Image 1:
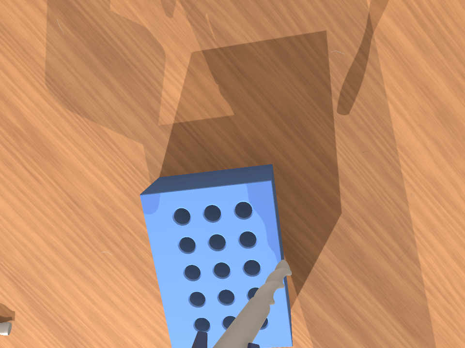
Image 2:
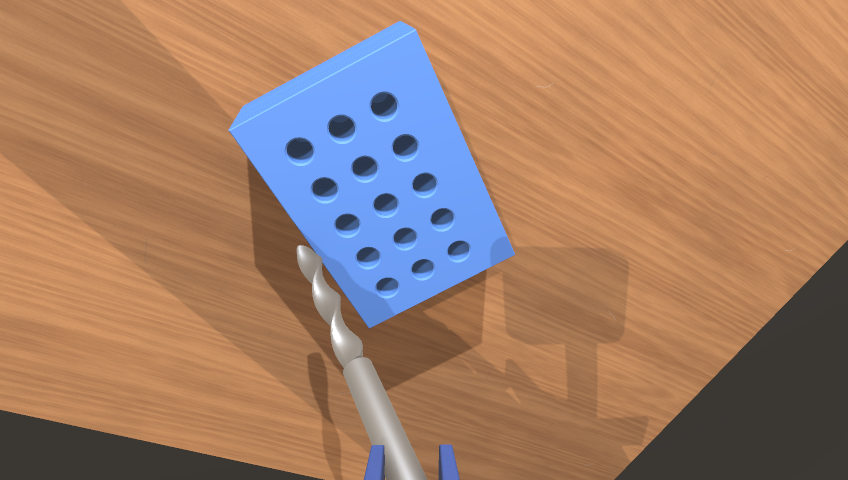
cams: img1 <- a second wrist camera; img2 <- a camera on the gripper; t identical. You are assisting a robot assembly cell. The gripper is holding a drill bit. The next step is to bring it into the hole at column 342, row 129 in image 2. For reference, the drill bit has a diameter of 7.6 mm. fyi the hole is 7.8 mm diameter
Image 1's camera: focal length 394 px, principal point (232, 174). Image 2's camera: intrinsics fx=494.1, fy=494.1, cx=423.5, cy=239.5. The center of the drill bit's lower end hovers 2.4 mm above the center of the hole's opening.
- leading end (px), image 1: (285, 267)
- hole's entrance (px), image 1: (230, 323)
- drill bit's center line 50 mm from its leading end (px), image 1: (260, 305)
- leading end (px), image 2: (306, 251)
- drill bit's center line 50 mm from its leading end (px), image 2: (354, 362)
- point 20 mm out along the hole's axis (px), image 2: (344, 149)
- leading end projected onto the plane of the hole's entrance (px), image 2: (306, 248)
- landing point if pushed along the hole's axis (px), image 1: (285, 264)

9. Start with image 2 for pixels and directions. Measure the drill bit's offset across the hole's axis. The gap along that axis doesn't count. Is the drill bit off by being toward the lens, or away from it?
Away from the lens, 40.3 mm.

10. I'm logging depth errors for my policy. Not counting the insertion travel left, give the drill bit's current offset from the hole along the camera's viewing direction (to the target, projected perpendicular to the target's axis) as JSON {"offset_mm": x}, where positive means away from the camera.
{"offset_mm": 40.3}

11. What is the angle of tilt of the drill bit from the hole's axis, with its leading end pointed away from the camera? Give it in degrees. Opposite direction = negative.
-7

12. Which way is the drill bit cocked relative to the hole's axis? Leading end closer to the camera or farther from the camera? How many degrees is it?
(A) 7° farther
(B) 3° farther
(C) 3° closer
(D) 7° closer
D

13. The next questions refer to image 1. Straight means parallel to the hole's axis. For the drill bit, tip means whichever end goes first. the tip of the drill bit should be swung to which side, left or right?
left

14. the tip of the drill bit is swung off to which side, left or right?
right
